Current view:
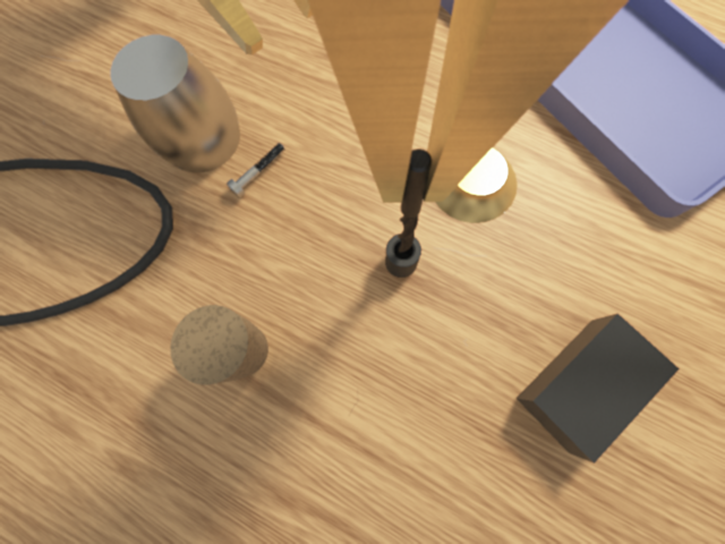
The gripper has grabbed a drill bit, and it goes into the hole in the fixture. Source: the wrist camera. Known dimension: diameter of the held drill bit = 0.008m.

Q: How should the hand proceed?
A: It's lined up and straight, so guide it straight in.
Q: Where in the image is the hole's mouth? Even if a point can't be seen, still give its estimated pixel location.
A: [403, 249]
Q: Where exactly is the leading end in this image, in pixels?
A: [404, 246]
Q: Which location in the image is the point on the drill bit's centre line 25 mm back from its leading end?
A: [407, 227]
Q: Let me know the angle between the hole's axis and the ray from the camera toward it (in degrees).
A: 19
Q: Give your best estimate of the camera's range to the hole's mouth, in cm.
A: 20.1 cm
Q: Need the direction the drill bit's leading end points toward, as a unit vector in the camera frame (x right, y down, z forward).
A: [0.05, 0.26, 0.97]
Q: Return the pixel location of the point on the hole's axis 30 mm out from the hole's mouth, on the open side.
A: [407, 227]
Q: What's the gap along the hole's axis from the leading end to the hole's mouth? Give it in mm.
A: 6.4 mm
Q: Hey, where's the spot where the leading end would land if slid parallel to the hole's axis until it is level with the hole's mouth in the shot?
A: [403, 250]
